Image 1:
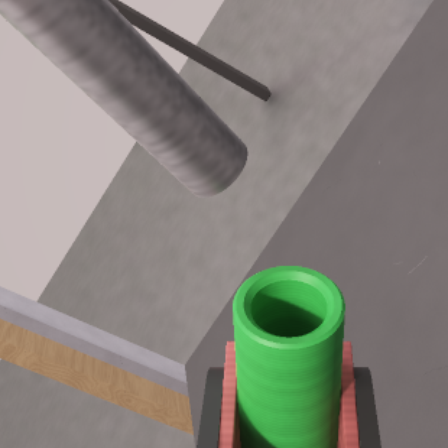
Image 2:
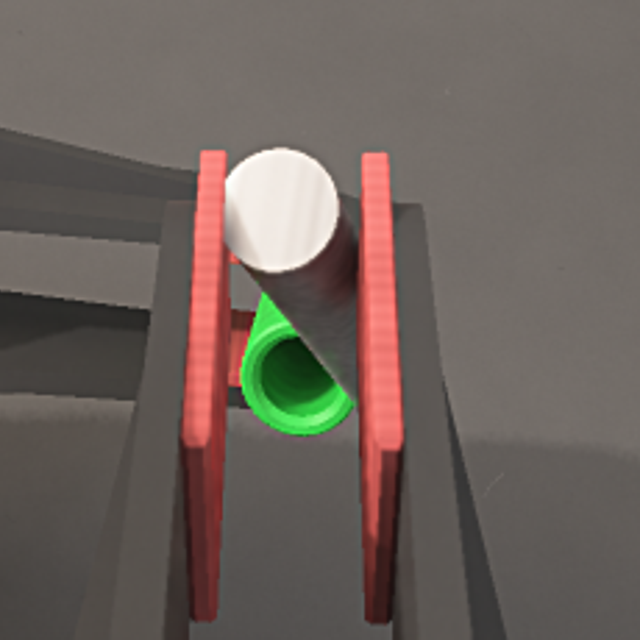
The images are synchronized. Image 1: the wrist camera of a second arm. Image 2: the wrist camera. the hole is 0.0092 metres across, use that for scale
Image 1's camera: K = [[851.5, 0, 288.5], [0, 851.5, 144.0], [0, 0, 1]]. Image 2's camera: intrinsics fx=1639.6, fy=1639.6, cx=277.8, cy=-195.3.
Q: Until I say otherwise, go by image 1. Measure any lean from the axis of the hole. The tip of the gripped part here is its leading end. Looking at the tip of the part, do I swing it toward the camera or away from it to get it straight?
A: Toward

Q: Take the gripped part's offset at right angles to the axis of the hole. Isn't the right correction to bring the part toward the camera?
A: Yes

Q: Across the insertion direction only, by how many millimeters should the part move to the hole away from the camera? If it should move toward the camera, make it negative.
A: -9 mm

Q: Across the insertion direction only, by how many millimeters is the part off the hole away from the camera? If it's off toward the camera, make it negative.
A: +9 mm

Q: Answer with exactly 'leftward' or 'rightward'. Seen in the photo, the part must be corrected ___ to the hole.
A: rightward

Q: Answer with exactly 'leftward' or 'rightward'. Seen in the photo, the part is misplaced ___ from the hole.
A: leftward

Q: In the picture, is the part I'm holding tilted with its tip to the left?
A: No

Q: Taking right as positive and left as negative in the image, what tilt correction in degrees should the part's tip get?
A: -33°
